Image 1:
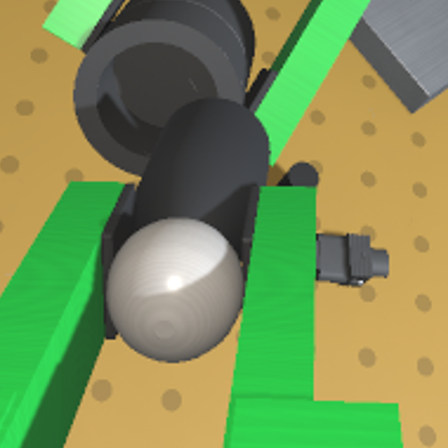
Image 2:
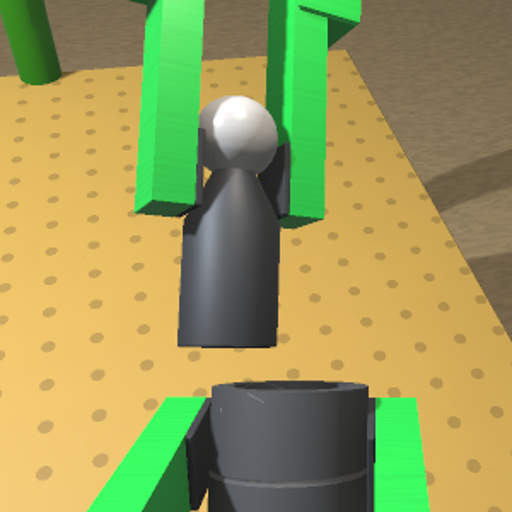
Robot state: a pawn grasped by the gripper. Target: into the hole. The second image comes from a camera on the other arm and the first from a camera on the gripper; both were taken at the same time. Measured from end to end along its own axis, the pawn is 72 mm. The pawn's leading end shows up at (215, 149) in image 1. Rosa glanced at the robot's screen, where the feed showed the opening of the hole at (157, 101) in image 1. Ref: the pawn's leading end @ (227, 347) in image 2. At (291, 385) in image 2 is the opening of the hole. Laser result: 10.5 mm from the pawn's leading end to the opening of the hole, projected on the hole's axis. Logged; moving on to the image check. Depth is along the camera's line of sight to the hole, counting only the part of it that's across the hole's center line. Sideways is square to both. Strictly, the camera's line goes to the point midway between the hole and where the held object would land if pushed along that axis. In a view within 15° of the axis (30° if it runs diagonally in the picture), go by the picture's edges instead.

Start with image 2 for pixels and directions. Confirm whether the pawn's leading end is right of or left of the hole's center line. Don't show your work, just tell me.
Left
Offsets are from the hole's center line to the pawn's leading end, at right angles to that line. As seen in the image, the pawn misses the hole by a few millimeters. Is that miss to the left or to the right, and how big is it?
To the left, 17.6 mm
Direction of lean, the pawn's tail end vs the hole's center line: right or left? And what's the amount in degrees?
0°
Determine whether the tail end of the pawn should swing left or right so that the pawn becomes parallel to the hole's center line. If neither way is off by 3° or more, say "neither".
neither
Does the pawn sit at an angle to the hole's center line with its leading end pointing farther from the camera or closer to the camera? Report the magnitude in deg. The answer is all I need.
0°
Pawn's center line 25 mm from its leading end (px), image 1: (201, 197)
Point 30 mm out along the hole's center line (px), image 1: (133, 150)
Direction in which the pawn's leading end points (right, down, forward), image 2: [-0.01, 0.99, -0.15]
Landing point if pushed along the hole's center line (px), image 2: (226, 385)
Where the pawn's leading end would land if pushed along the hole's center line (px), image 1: (219, 132)
